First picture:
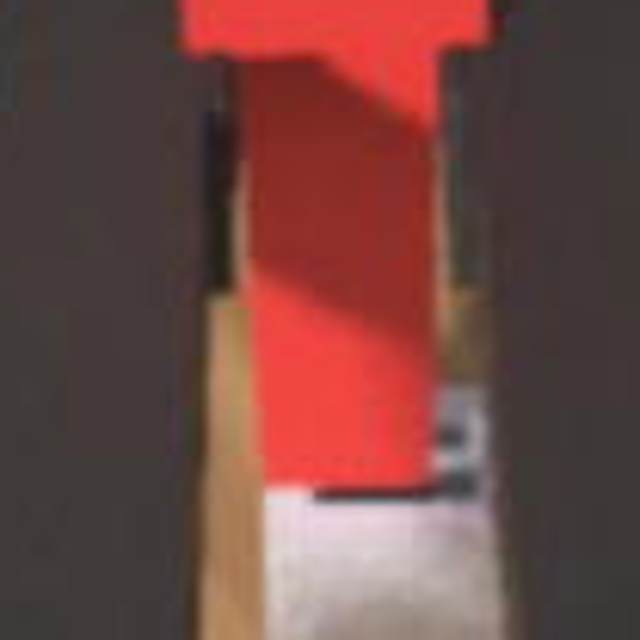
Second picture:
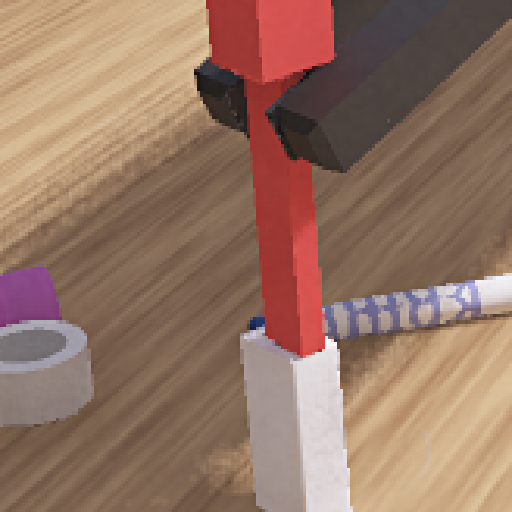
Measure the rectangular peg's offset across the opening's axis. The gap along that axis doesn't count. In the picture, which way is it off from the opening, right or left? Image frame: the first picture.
left
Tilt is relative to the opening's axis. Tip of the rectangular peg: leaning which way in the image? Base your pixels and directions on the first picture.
Right
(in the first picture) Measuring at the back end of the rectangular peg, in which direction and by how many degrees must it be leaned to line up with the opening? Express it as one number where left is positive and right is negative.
-2°
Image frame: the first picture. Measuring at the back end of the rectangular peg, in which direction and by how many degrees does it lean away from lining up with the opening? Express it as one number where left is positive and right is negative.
+2°
